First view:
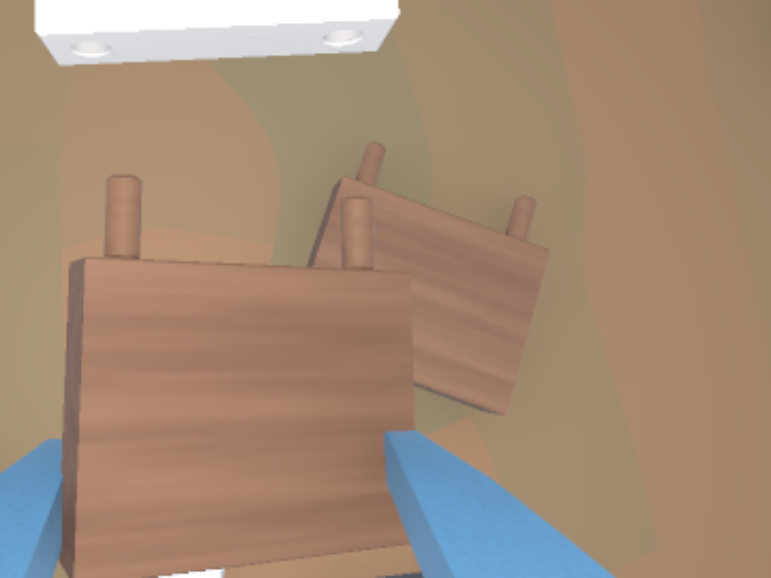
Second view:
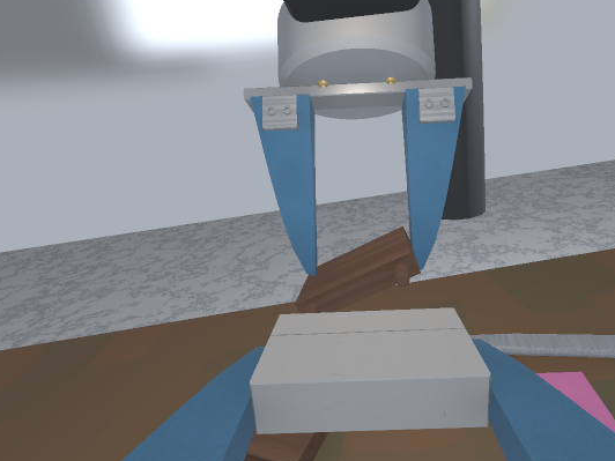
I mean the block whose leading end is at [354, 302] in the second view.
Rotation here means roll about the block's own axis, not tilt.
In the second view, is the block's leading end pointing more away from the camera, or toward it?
toward
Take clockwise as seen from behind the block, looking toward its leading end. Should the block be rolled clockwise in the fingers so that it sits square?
no
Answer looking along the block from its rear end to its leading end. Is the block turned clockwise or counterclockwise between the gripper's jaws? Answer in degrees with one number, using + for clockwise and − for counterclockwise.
24
